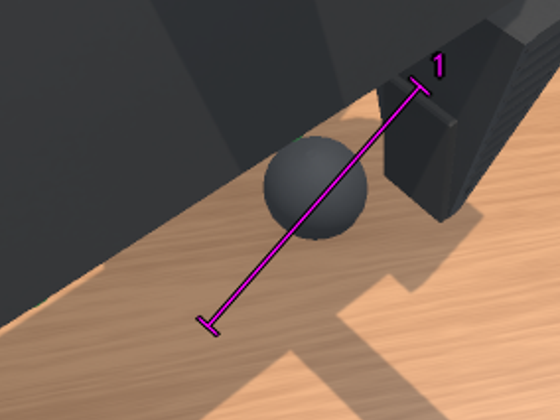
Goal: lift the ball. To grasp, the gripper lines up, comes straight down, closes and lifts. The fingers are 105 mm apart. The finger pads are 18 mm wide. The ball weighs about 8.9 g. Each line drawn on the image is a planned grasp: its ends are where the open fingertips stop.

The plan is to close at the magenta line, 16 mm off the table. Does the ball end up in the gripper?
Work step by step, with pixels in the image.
Open fingertips: (207, 326) and (419, 86)
Way in: clear.
The fingers overlap it by 14 mm from their tips.
Width at the pads: 29 mm
Once gripped, the pads press on it about 10° from head-on.
Weight: about 8.9 g
Center of mass: (315, 188), 4 mm horizontally from the middle of where it's gripped
The pads can hold that.
Answer: Yes
